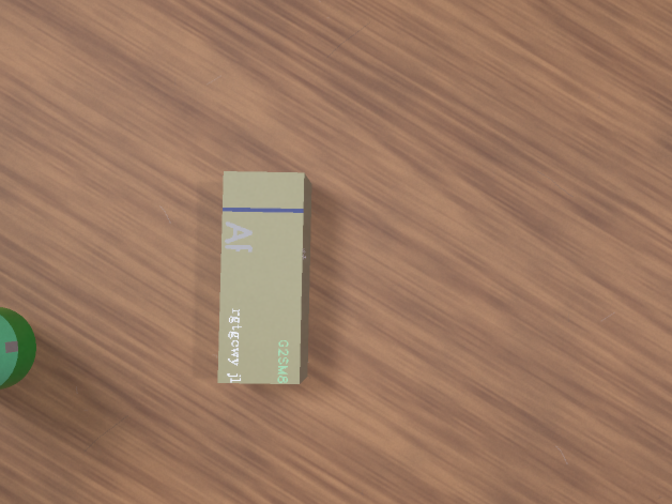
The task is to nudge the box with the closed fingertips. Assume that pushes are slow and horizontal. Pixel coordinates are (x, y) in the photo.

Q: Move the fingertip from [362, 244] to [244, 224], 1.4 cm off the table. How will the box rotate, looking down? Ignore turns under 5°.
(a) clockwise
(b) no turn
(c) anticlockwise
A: c
